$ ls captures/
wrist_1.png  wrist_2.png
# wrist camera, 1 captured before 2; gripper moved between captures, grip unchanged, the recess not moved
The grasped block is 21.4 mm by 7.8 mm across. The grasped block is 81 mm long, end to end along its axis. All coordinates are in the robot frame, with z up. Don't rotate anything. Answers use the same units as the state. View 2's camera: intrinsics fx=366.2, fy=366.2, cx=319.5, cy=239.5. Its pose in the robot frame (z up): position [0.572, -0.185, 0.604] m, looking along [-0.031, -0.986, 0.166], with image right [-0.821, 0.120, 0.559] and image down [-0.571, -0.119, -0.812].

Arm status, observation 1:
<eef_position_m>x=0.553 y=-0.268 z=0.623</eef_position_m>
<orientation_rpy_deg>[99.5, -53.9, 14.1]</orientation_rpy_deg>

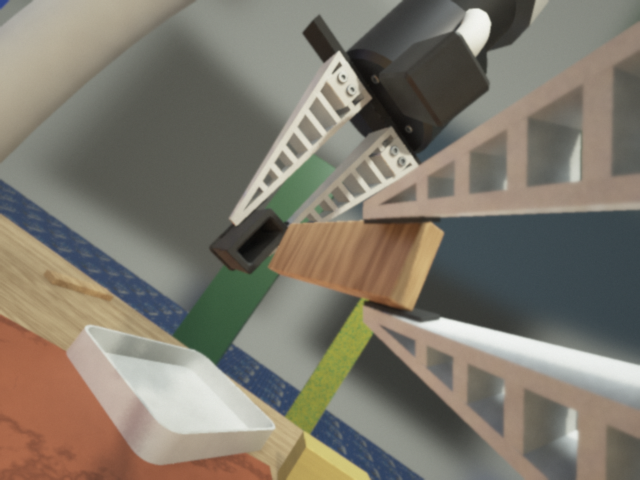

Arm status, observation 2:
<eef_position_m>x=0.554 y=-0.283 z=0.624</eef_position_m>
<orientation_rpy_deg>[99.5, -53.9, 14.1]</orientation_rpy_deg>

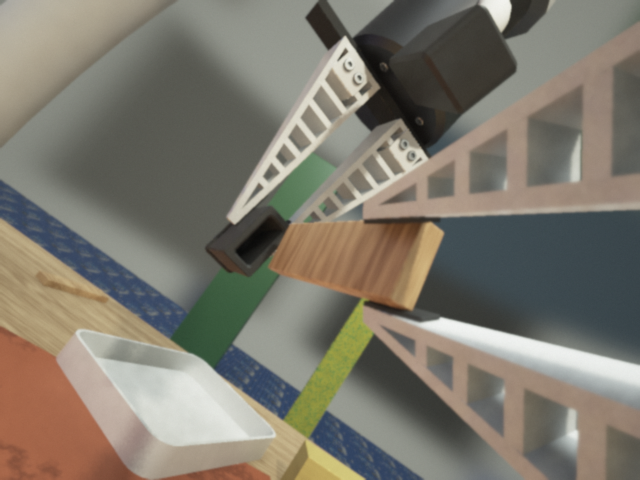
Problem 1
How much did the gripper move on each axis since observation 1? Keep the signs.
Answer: x=0.001 y=-0.015 z=0.001
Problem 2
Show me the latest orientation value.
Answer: [99.5, -53.9, 14.1]
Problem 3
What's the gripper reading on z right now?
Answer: 0.624
